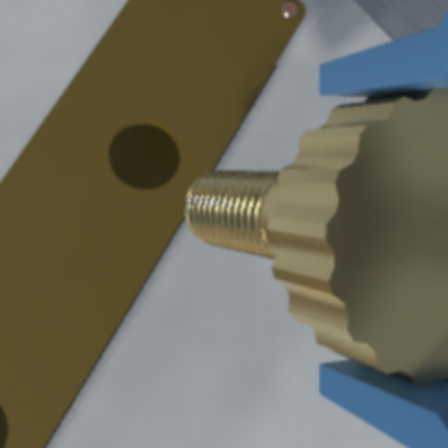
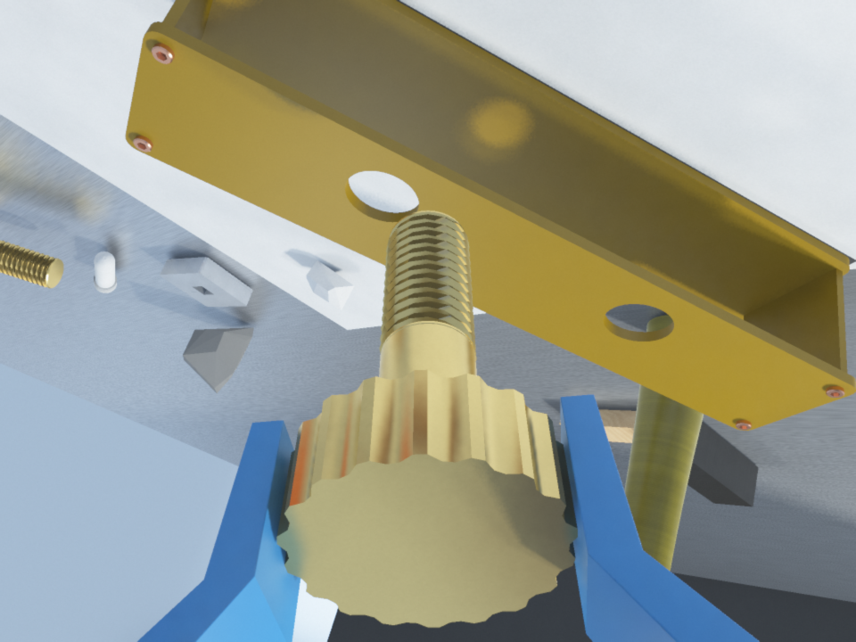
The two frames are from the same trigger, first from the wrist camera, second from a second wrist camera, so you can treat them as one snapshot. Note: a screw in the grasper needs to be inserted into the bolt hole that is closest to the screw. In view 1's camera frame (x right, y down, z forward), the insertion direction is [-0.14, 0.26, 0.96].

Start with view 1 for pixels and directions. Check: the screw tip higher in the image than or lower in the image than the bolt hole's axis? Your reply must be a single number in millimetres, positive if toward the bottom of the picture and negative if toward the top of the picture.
21.0

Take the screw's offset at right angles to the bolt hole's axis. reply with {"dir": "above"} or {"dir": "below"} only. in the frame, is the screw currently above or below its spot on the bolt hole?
{"dir": "below"}

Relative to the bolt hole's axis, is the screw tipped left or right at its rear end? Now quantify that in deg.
right, 17°

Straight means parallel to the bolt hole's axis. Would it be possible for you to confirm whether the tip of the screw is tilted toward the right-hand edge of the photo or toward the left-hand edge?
It is tilted toward the left-hand edge.

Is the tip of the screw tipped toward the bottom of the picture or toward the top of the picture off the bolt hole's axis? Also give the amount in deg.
up, 14°

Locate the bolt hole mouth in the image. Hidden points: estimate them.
x=145, y=154

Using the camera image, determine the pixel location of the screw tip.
x=217, y=207

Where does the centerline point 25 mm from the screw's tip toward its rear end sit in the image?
x=264, y=213

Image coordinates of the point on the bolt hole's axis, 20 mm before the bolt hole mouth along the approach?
x=149, y=134

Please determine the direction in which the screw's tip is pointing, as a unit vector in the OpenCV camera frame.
[-0.42, 0.00, 0.91]

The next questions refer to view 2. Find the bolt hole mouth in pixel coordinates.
x=381, y=197

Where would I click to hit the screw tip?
x=427, y=242

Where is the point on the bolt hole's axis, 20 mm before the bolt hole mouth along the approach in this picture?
x=362, y=253

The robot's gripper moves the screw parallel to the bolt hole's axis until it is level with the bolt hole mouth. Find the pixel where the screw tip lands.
x=450, y=162

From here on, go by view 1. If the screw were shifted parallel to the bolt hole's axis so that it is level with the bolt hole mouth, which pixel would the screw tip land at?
x=203, y=225

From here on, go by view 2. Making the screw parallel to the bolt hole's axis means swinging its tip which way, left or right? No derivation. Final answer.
right
